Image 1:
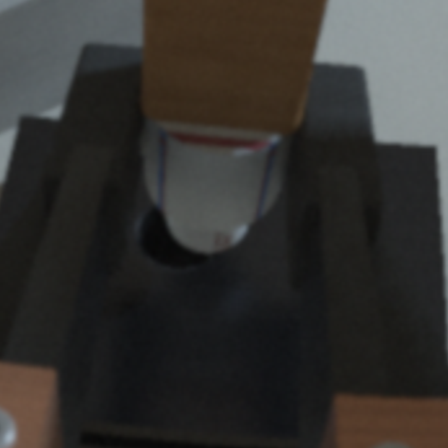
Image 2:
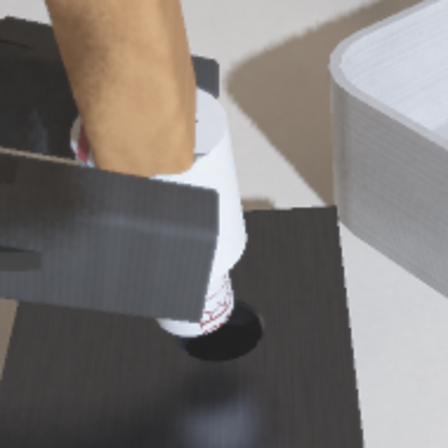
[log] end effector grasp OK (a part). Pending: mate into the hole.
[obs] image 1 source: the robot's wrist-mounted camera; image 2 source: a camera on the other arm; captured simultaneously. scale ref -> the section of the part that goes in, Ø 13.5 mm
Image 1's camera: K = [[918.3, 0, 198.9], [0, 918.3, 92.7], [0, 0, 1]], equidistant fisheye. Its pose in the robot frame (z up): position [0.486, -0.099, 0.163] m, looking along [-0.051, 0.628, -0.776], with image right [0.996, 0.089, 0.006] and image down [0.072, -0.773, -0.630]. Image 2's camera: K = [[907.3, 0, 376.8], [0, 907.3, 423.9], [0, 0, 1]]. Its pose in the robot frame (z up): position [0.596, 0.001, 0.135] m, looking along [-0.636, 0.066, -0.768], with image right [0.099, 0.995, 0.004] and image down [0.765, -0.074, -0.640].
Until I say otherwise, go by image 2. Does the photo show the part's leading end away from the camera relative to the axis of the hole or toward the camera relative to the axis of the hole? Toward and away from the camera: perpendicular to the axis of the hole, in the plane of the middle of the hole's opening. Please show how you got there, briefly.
Image 2: tip at (193, 307), hole at (220, 329)
Image 1: tip at (207, 218), hole at (179, 231)
Let g be the gap along the axis, d the offset away from image 2's camera, and s the offset to the right in image 2
s ≈ -3.8 mm
In image 2 it looks 4.2 mm out along the axis: 0.73 g + 0.69 d + 0.01 s = 4.2
In image 1 it looks 4.8 mm across the axis (right is positive): -1.0 d - 0.03 s = 4.8
Solving: g = 10.2 mm, d = -4.7 mm
So: toward

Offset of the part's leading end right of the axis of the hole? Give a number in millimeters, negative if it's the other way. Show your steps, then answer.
Tip at (193, 307), hole at (220, 329)
Gap along the axis ≈ 10.3 mm
Pushed straight in, it lands at (202, 350)
Its miss has a component of 21.5 px left
Scale that way ≈ 5.69 px/mm
Offset = 21.5 / 5.69 = 3.8 mm
So: -3.8

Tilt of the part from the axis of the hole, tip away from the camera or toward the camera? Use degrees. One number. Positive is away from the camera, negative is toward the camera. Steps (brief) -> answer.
Tip at (193, 307)
50 mm back along its center line: (123, 23)
If it were straight, that would be at (133, 12)
The difference has a component of 8.9 px toward the camera
At about 3.81 px/mm, that's 8.9 / 3.81 = 2.3 mm
Its top leans asin(2.3 / 50) = 3° that way, so its tip points away from the camera
So: +3
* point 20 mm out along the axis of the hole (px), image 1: (178, 168)
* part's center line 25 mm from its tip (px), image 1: (218, 133)
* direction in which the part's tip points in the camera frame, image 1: [-0.05, 0.61, 0.79]
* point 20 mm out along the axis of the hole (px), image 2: (204, 241)
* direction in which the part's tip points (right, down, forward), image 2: [0.01, 0.60, 0.80]
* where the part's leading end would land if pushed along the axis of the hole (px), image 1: (206, 248)
